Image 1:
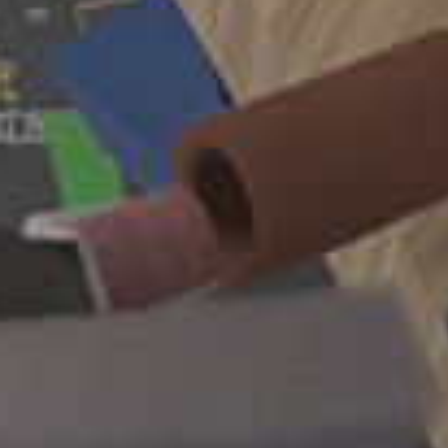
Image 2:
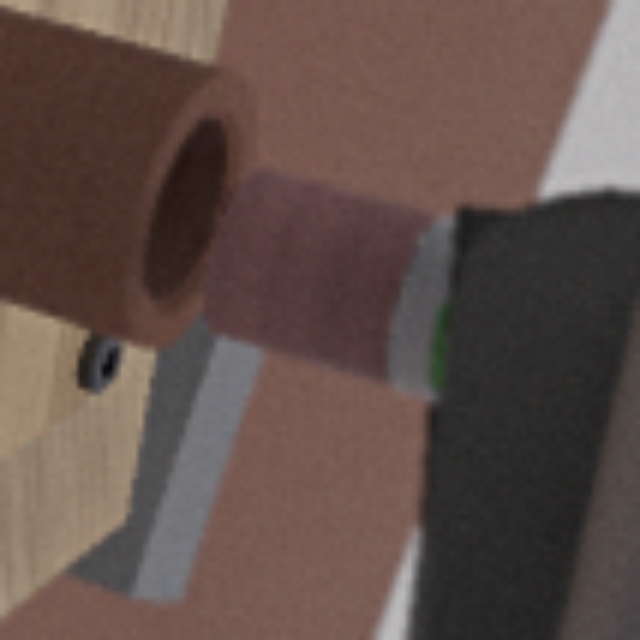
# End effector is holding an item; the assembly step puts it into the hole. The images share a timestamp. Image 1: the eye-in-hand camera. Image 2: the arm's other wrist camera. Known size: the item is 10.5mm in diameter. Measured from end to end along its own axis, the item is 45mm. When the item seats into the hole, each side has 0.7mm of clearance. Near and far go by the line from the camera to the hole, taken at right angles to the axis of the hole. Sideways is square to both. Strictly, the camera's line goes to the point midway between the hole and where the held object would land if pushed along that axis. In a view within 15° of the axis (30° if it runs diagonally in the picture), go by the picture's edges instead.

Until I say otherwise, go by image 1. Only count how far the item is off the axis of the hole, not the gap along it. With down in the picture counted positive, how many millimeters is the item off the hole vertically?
2 mm
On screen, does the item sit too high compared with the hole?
No
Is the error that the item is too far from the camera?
No
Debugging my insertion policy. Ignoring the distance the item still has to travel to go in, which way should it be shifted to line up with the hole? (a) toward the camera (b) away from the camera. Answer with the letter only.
b
